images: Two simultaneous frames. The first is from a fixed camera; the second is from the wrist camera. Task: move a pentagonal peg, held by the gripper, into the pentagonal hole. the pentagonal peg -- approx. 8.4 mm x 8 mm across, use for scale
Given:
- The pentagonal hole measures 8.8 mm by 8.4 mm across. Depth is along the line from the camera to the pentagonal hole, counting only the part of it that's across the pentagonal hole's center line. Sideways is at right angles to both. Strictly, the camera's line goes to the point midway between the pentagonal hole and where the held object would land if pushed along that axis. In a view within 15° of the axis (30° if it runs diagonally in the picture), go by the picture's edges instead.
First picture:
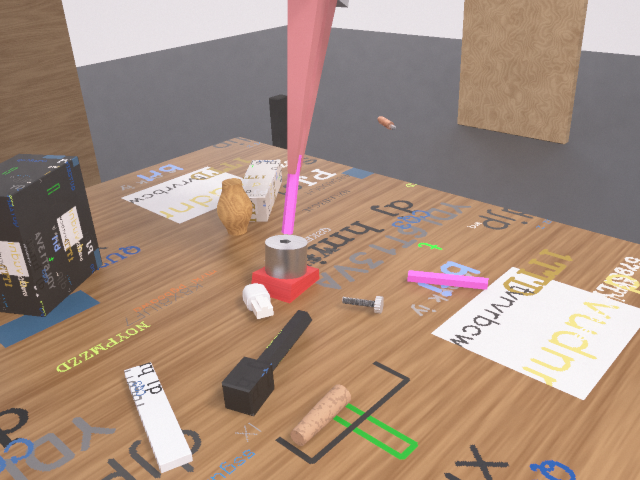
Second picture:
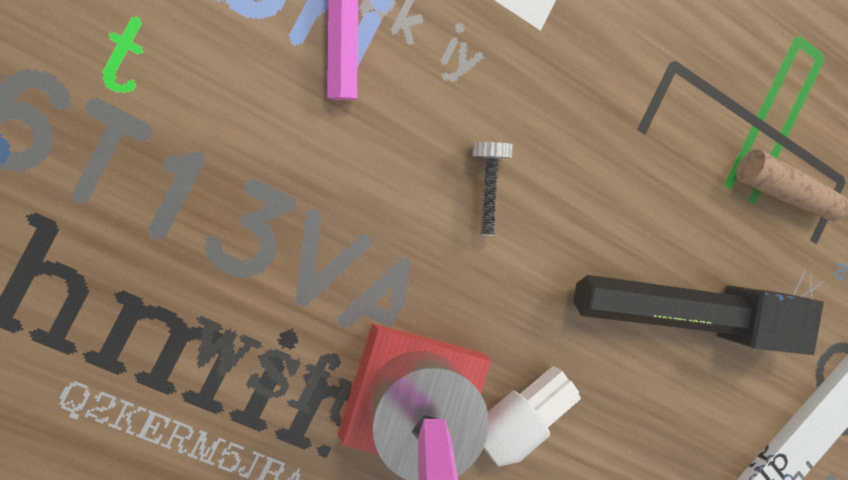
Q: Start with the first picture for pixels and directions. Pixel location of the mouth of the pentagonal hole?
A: [285, 241]

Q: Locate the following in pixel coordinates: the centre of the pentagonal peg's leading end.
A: [287, 233]

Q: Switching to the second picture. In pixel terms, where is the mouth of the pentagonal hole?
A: [428, 430]

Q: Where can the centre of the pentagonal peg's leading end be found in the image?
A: [434, 432]

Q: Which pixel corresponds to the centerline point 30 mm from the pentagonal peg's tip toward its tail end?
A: [437, 470]

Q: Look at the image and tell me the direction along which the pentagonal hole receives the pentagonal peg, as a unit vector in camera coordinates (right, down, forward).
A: [-0.16, -0.05, 0.99]

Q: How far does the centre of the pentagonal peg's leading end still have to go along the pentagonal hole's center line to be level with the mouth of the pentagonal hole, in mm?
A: 7 mm

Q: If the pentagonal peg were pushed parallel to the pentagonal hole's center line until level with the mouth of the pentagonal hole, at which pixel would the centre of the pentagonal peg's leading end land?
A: [429, 424]

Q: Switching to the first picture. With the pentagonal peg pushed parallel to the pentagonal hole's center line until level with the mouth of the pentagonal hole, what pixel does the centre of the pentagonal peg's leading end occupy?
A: [287, 241]

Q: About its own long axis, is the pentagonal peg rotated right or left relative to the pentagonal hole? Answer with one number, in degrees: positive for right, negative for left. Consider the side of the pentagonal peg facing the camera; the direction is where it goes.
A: 17

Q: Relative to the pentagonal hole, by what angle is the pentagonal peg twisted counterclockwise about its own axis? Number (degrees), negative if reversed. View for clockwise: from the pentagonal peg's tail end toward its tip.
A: 17

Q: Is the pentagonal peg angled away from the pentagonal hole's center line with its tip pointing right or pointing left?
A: Left

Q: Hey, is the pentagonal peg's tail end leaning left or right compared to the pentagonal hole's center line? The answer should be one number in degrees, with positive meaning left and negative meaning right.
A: -5

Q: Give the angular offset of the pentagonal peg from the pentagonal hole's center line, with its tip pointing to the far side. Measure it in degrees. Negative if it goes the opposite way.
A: -8

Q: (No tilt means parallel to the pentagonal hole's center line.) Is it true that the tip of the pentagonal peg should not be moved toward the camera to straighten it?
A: Yes

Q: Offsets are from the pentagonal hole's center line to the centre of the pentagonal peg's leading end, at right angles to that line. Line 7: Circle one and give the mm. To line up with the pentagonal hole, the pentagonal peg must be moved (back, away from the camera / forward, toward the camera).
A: Back, away from the camera, 1 mm

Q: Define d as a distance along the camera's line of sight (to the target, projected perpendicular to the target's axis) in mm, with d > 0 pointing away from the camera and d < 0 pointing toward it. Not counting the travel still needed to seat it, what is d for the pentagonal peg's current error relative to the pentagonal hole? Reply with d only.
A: -1
